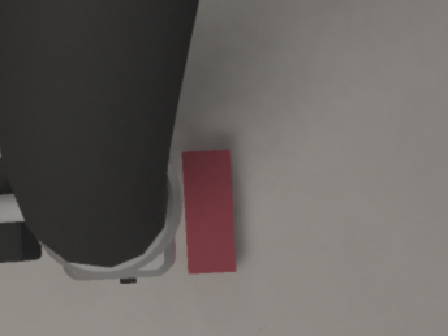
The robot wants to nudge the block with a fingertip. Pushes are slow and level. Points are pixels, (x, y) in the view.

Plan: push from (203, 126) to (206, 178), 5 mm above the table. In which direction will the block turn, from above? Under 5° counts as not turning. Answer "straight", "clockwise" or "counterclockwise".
straight
